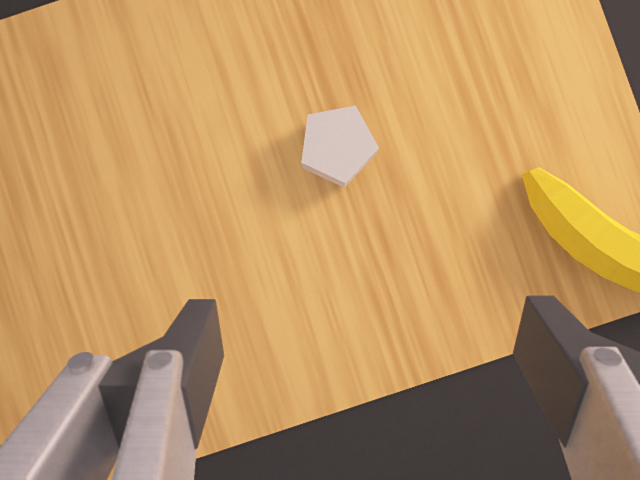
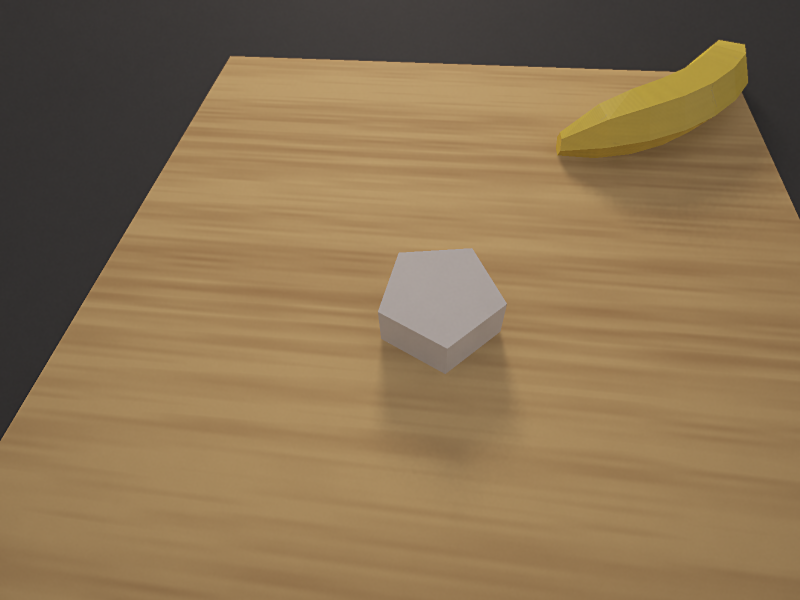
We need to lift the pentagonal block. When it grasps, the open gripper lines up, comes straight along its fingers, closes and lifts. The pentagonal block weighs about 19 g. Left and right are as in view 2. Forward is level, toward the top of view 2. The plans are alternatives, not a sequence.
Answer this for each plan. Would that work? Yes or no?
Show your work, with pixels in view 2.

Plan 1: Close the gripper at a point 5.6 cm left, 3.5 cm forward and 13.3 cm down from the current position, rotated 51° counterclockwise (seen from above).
Open fingertips: (440, 203) and (556, 353)
Their height above the table: 2.2 cm
Way in: clear.
Between the pads: nothing. They close 0.3 cm short of it.
Answer: No

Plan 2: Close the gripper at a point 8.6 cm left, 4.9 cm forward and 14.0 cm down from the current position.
Open fingertips: (356, 332) and (440, 192)
Their height above the table: 1.5 cm
Way in: clear.
The fingers overlap it by 0.8 cm from their tips.
Width at the pads: 3.1 cm
Once gripped, the pads press on it about 20° from head-on.
Weight: about 19 g
Center of mass: (439, 305)
The pads can hold that.
Answer: Yes

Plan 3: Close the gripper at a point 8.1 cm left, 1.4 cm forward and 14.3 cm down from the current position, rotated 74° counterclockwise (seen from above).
Open fingertips: (342, 284) and (513, 405)
Their height above the table: 1.2 cm
Way in: clear.
The fingers overlap it by 1.1 cm from their tips.
Width at the pads: 3.5 cm
Once gripped, the pads press on it about 20° from head-on.
Weight: about 19 g
Center of mass: (439, 305)
The pads can hold that.
Answer: Yes

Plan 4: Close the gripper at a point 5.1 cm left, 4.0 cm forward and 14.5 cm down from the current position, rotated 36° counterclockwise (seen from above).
Open fingertips: (471, 211) and (533, 367)
Their height above the table: 1.0 cm
Way in: clear.
The fingers overlap it by 0.5 cm from their tips.
They meet a corner or a slope.
That's too steep for friction to hold.
Answer: No

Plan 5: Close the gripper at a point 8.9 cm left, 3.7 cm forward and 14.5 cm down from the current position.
Open fingertips: (348, 371) and (435, 221)
Their height above the table: 1.0 cm
Way in: clear.
The fingers overlap it by 1.3 cm from their tips.
Width at the pads: 3.7 cm
Once gripped, the pads press on it about 20° from head-on.
Weight: about 19 g
Center of mass: (439, 305)
The pads can hold that.
Answer: Yes

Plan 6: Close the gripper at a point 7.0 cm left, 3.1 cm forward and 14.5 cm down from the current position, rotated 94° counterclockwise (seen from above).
Open fingertips: (355, 273) and (552, 330)
Their height above the table: 1.0 cm
Way in: clear.
The fingers overlap it by 1.3 cm from their tips.
Width at the pads: 4.1 cm
Once gripped, the pads press on it head-on.
Weight: about 19 g
Center of mass: (439, 305)
The pads can hold that.
Answer: Yes

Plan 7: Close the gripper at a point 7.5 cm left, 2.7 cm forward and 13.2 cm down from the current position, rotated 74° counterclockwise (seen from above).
Open fingertips: (355, 237) and (529, 350)
Their height above the table: 2.3 cm
Way in: clear.
Between the pads: nothing. They close 0.1 cm short of it.
Answer: No
